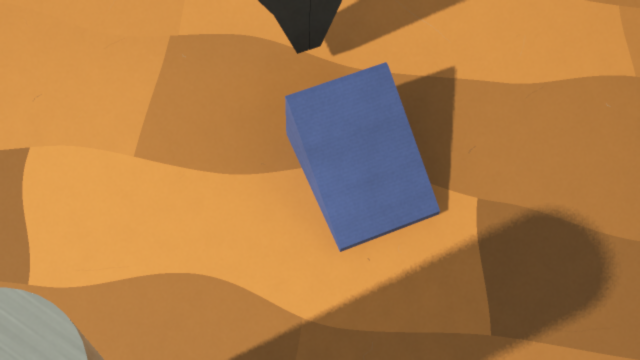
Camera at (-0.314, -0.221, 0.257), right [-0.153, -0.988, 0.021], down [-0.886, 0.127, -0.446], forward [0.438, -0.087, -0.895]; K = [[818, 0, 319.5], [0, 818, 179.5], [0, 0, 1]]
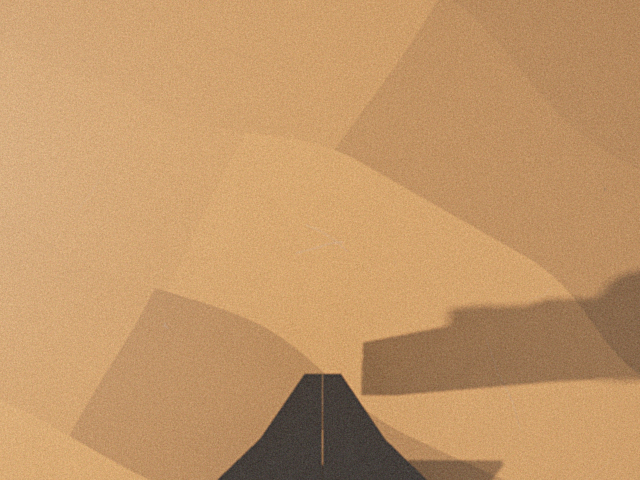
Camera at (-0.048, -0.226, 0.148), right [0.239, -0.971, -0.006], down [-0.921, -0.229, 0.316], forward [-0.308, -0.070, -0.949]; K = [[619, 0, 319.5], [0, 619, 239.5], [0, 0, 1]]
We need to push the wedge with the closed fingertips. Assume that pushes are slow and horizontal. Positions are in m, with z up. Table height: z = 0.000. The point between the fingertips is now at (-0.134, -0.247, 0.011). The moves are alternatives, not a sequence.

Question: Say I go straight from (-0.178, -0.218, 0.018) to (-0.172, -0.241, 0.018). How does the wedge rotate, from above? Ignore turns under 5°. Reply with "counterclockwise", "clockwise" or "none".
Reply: clockwise

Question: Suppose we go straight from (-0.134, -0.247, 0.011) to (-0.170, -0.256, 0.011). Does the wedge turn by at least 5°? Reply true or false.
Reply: false

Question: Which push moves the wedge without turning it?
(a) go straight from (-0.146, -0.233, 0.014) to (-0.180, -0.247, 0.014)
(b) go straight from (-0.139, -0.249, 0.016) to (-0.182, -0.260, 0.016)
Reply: (b)

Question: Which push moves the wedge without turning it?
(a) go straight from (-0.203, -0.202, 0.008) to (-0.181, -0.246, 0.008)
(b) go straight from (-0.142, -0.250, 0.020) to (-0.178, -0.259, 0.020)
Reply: (b)

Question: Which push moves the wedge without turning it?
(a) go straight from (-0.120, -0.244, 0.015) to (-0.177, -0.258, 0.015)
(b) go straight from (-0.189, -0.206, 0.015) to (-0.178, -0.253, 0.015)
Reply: (a)
